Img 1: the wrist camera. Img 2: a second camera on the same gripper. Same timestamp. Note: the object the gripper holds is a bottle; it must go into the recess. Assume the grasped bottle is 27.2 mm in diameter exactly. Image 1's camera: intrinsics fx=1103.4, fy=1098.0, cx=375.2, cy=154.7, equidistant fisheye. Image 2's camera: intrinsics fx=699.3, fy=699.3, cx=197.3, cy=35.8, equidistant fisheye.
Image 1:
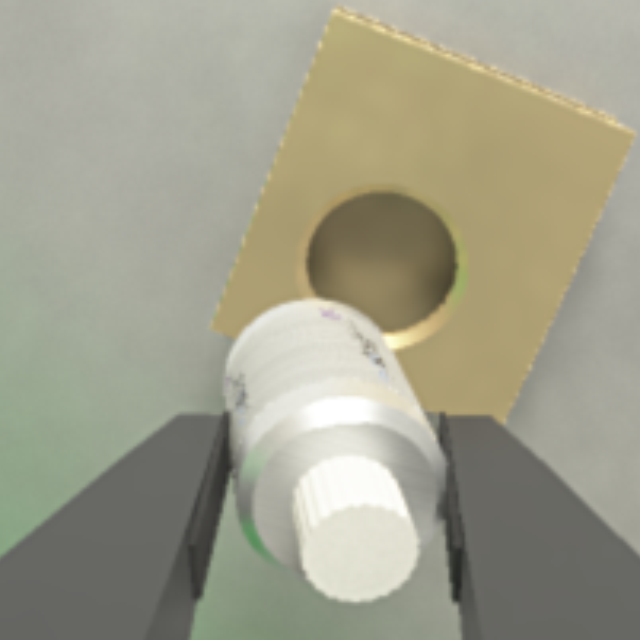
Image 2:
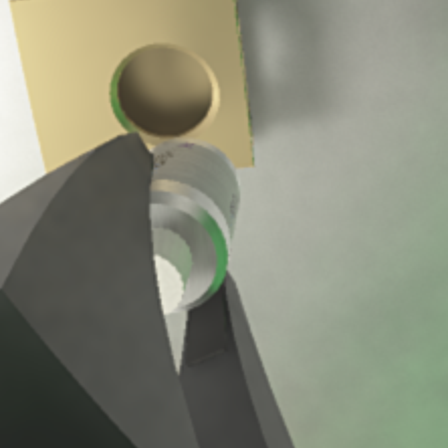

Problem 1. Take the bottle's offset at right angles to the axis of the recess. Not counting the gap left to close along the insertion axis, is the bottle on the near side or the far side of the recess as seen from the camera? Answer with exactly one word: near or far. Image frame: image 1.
far
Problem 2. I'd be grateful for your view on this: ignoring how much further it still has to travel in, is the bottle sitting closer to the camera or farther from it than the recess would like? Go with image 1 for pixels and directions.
farther
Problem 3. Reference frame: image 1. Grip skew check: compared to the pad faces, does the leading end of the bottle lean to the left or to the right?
Left
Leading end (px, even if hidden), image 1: [309, 375]
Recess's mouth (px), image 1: [381, 268]
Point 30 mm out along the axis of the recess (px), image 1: [382, 317]
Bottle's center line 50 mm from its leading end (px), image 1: [355, 534]
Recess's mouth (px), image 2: [164, 96]
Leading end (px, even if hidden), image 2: [187, 187]
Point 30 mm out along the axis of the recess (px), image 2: [152, 135]
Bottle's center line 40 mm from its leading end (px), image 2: [160, 253]
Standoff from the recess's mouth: 44.1 mm
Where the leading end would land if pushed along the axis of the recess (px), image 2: [197, 120]
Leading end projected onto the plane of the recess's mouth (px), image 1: [322, 292]
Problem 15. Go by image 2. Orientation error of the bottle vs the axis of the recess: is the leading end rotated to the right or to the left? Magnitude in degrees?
Right, 6 degrees
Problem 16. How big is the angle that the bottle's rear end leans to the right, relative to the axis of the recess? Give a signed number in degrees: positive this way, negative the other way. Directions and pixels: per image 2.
-6
